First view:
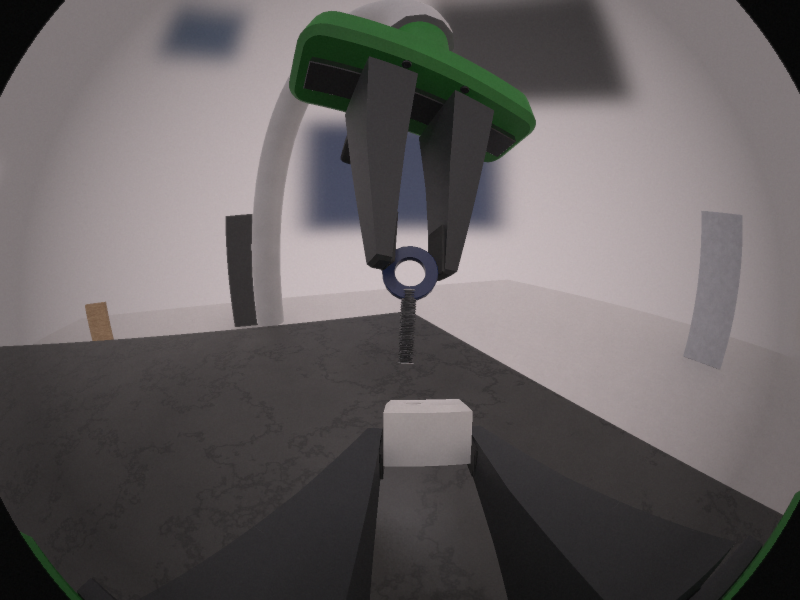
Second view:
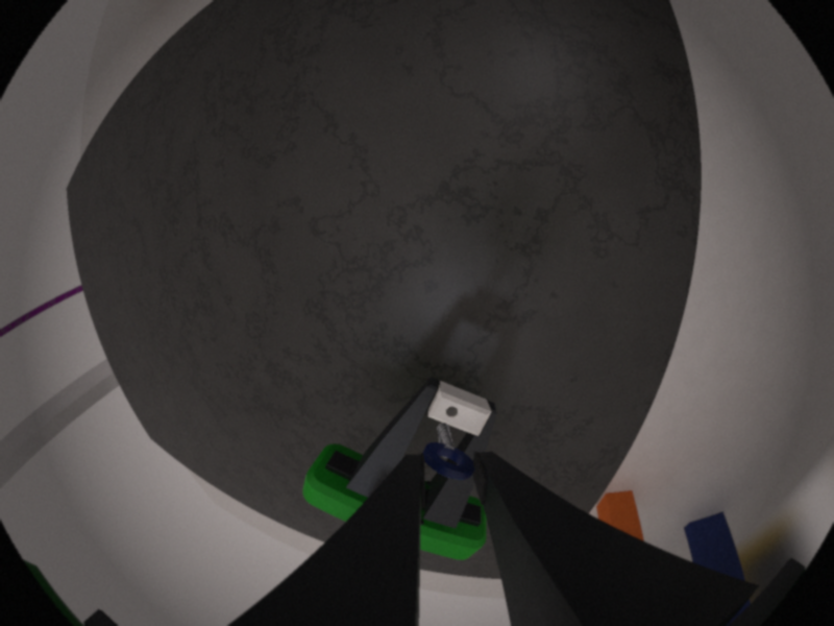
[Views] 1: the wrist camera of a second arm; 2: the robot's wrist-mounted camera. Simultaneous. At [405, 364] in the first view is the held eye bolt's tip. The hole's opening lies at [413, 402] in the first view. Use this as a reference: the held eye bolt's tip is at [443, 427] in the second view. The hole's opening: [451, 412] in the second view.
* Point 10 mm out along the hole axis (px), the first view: [413, 376]
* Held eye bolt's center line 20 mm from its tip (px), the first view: [408, 309]
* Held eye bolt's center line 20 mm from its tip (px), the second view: [446, 444]
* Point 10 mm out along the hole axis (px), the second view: [452, 419]
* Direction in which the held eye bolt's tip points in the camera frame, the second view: [0.02, 0.01, 1.00]
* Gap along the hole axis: 14.9 mm
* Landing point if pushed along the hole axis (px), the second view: [443, 416]
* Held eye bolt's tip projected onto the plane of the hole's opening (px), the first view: [405, 404]
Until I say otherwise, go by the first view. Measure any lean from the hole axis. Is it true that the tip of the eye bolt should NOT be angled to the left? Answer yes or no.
yes
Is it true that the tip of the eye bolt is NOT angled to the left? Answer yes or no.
no
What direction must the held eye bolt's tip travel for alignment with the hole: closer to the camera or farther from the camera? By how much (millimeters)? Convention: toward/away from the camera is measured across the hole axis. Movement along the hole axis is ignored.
4.3 mm farther
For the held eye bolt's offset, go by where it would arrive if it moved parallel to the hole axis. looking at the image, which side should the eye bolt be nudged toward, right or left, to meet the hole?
right
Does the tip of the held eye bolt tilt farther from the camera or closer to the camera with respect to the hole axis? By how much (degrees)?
4 degrees closer
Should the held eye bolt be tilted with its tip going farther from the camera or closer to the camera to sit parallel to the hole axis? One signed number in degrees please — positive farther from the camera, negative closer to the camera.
4
